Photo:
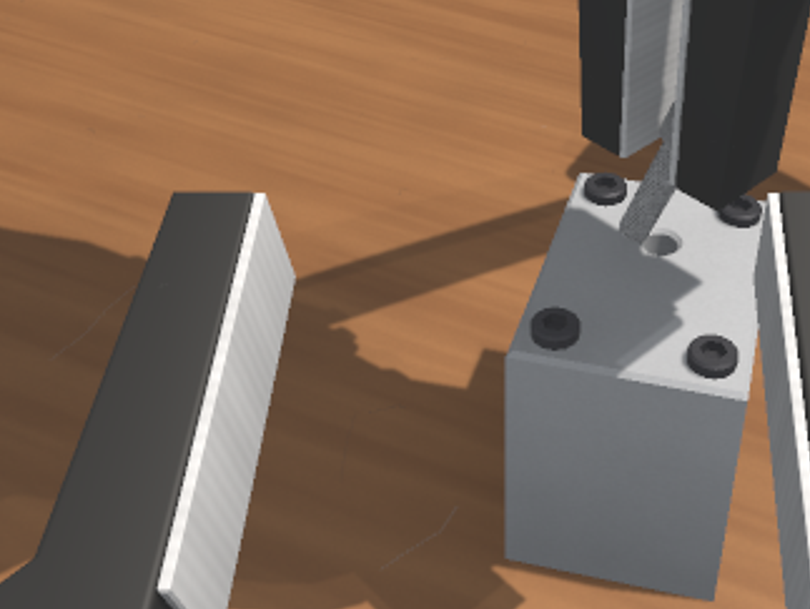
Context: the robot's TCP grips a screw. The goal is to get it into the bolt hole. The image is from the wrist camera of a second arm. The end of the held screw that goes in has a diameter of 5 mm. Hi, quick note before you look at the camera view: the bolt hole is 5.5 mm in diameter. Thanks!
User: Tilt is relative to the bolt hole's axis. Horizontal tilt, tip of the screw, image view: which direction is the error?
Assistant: Left

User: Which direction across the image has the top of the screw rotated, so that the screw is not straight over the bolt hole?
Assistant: Right

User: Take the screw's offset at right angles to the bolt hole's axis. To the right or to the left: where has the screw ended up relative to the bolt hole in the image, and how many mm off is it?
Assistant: To the left, 4.3 mm

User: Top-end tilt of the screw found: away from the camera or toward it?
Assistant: The top end is tilted 14° toward the camera.

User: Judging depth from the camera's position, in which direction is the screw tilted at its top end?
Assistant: Toward the camera's position

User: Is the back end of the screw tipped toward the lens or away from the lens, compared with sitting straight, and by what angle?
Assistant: Toward the lens, 14°
